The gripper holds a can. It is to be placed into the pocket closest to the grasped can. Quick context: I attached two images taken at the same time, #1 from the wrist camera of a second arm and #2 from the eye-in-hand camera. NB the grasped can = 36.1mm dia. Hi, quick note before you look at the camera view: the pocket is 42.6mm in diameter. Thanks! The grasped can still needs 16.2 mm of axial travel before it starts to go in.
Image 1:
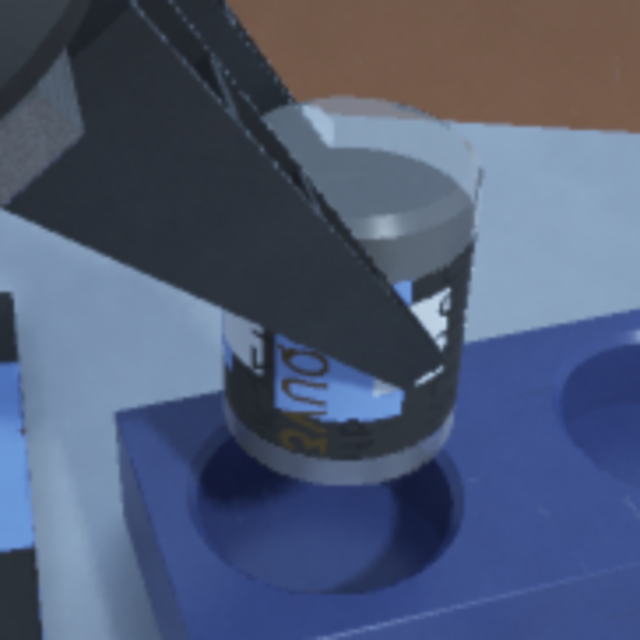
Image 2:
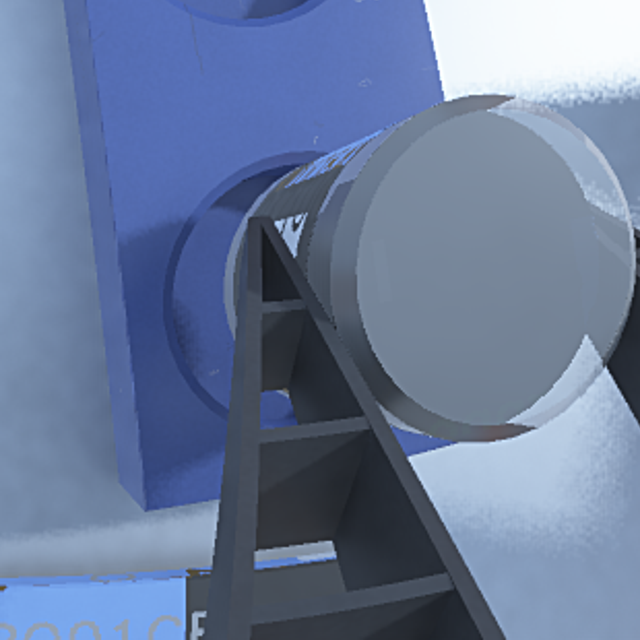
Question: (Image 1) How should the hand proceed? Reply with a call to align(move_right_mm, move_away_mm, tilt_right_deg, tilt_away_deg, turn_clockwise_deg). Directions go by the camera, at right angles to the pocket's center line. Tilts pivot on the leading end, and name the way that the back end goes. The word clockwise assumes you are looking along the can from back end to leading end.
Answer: align(-1.6, -0.5, 0, 0, 0)
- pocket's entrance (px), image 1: (324,488)
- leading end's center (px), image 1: (337,414)
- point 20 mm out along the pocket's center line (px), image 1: (328,397)
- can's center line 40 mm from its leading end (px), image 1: (348,200)
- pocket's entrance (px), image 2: (308,295)
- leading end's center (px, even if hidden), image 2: (343,282)
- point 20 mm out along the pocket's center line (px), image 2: (353,293)
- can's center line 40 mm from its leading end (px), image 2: (470,270)
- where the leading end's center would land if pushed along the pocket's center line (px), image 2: (307,285)
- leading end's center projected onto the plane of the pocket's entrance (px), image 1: (333,486)

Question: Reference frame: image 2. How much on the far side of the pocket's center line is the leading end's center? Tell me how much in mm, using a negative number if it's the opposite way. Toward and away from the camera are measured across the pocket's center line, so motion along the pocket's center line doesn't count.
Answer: 0
